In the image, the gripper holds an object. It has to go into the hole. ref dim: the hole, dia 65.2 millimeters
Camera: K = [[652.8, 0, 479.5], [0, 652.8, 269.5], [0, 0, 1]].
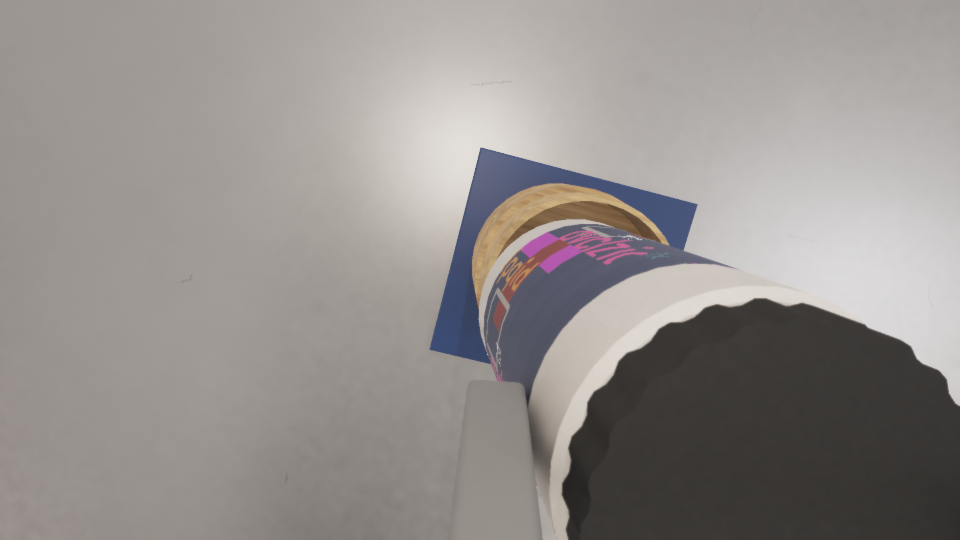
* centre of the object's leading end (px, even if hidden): (570, 311)
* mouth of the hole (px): (582, 295)
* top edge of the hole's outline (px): (584, 201)
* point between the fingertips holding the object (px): (687, 417)
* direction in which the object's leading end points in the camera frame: [-0.10, -0.17, 0.98]
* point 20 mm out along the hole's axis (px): (594, 307)
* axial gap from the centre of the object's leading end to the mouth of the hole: 1.8 mm
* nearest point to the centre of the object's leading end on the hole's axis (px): (583, 296)
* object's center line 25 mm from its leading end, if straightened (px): (584, 329)
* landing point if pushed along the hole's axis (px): (569, 310)
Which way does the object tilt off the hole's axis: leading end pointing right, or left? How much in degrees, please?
3° left
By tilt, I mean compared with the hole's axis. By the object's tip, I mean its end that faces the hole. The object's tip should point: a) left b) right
b
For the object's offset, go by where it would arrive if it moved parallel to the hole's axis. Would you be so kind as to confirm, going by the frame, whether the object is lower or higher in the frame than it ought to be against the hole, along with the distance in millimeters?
Lower, 5.3 mm
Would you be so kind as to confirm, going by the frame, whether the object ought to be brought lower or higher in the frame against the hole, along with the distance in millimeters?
Higher, 5.3 mm
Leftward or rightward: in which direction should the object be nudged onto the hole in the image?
Rightward
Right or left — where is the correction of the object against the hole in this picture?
Right
